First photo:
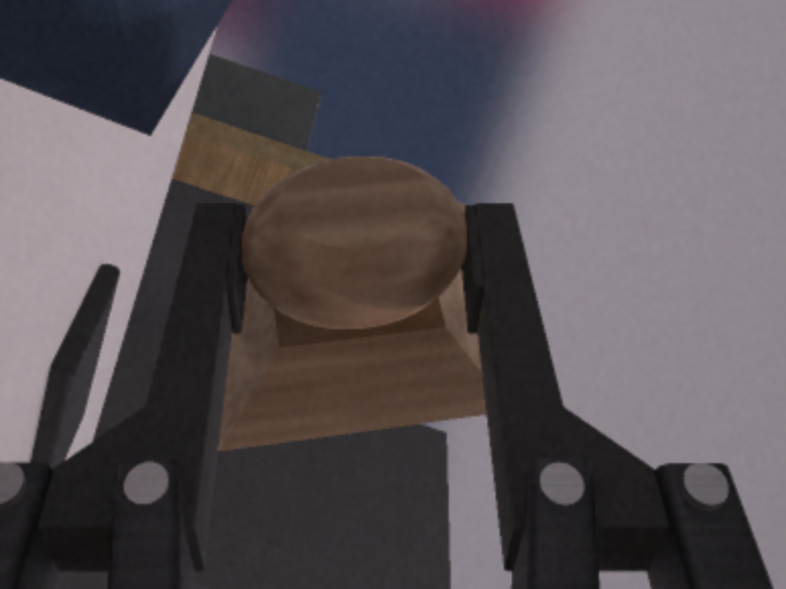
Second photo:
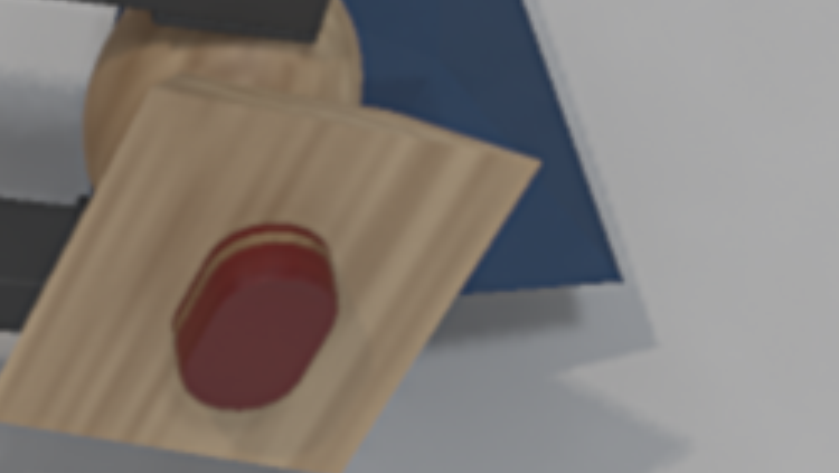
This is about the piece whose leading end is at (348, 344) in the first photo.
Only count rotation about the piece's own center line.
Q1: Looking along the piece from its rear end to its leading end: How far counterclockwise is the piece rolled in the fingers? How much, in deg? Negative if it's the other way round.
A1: +9

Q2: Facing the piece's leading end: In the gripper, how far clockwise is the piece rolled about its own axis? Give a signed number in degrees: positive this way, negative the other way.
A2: +9

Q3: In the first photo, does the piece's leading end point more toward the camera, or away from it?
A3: Away

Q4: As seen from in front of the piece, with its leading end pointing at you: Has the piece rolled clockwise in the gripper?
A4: Yes

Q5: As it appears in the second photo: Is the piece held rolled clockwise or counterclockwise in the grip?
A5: Clockwise
